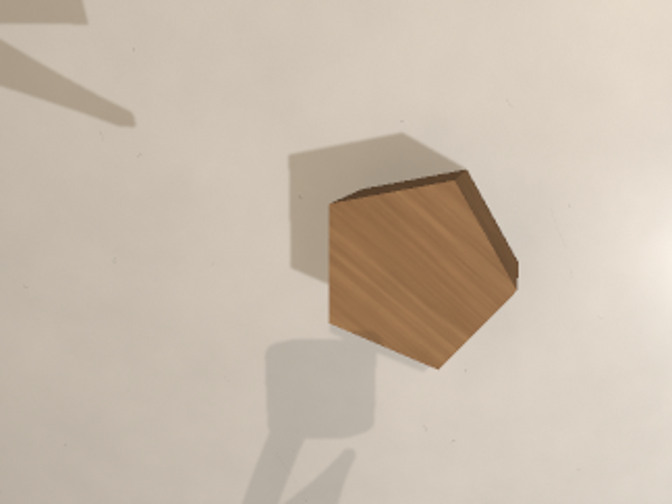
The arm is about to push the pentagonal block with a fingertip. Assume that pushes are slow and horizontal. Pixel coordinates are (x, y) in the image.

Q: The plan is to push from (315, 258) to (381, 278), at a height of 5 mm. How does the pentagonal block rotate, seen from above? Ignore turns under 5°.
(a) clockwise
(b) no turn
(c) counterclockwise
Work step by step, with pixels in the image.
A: In the image, it goes mostly right.
The center of mass is at (423, 263). Projected to the push's height, it's at (430, 253).
The push's line passes below the center of mass.
Pushing right, below the center of mass, turns it counterclockwise.
Answer: c
